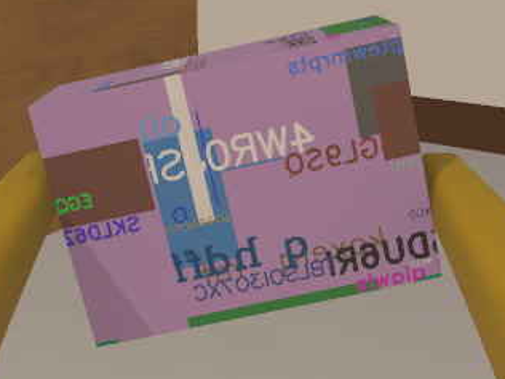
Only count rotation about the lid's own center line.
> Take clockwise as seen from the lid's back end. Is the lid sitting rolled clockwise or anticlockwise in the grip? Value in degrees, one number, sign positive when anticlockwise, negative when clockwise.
12
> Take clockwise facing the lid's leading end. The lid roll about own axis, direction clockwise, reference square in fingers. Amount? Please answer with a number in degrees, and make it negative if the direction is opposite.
12
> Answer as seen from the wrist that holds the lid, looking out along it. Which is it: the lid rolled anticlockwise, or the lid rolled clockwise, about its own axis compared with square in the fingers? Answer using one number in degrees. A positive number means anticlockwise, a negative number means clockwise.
12
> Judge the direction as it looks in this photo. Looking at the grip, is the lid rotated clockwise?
no
